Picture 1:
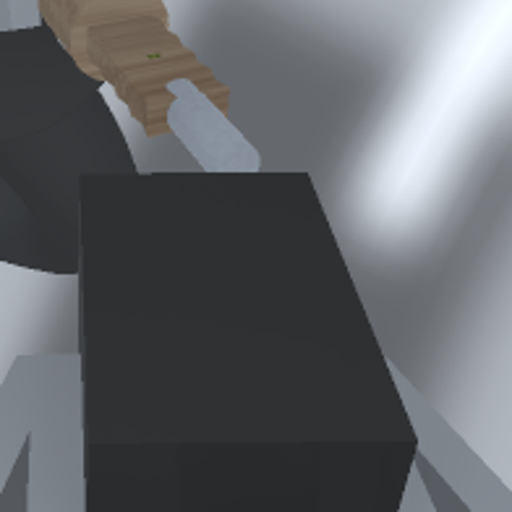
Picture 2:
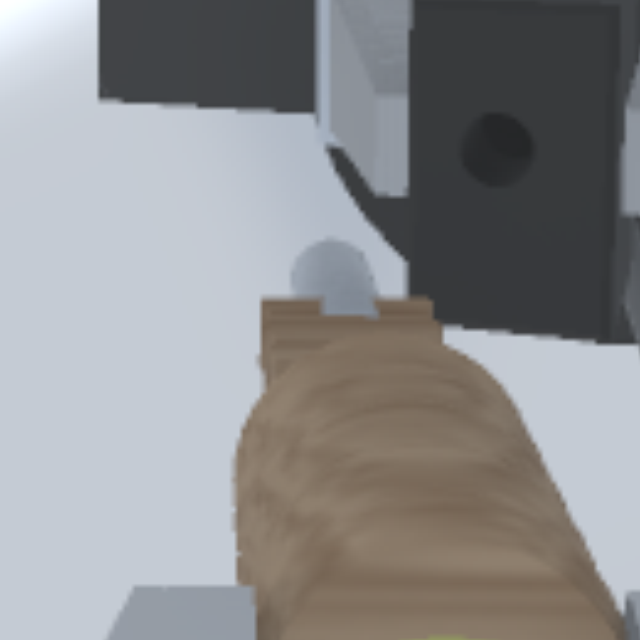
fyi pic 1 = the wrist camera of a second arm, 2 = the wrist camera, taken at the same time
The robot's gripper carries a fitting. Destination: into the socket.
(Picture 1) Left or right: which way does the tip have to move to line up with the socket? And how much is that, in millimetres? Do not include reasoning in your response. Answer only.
Left, 6 mm

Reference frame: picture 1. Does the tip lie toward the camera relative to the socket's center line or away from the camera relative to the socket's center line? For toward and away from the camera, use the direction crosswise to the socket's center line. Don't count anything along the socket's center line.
Away

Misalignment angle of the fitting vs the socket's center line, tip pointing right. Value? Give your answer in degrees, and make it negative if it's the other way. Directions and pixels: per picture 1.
18.4

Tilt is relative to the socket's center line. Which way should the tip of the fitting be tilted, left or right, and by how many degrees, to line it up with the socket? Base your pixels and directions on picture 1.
Left, 18.4 degrees

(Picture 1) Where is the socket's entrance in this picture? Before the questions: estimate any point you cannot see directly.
(194, 286)

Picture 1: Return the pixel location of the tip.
(238, 169)

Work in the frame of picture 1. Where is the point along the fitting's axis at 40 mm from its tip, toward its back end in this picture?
(98, 8)

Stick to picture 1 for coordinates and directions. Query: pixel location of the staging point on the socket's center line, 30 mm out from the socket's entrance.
(156, 83)

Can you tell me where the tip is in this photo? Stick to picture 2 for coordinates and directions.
(331, 277)

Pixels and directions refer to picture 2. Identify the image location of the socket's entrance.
(496, 150)

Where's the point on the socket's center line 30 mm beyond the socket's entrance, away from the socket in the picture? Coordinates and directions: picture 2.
(421, 249)

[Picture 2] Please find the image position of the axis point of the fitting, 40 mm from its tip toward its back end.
(406, 564)

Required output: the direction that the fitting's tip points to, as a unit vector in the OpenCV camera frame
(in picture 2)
[-0.02, -0.10, 0.99]

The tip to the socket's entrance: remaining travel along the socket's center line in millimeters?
21 mm

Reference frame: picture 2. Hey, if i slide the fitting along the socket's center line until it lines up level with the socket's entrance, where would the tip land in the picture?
(397, 204)

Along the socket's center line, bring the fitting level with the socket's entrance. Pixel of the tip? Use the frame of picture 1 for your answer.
(286, 331)

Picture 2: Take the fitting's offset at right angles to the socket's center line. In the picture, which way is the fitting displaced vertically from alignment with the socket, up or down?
Down

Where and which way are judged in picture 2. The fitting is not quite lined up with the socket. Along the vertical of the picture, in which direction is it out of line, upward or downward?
Downward
